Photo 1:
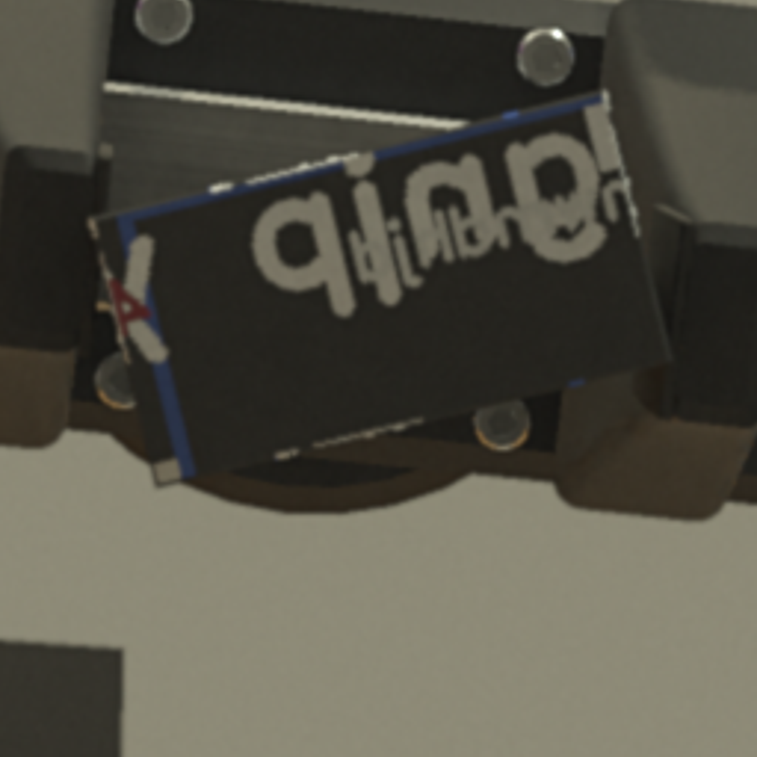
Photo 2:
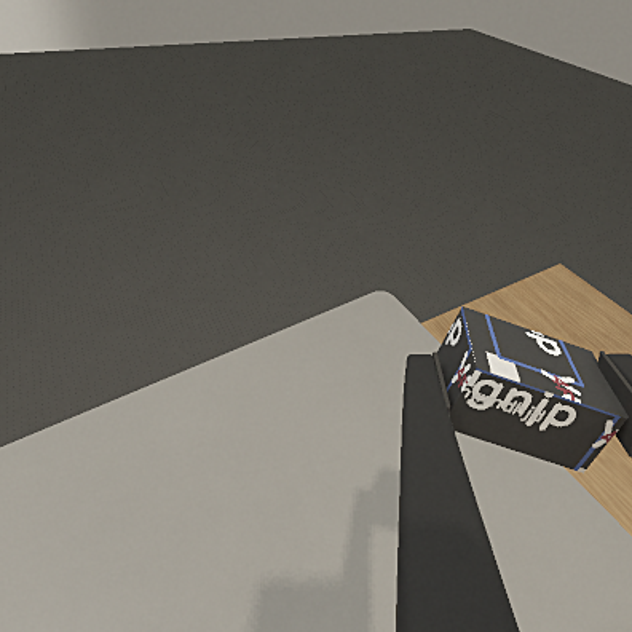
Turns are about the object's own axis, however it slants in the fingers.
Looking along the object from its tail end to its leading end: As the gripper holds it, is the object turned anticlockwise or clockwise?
clockwise

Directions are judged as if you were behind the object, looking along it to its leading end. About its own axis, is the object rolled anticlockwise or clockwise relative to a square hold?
clockwise

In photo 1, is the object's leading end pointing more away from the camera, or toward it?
toward
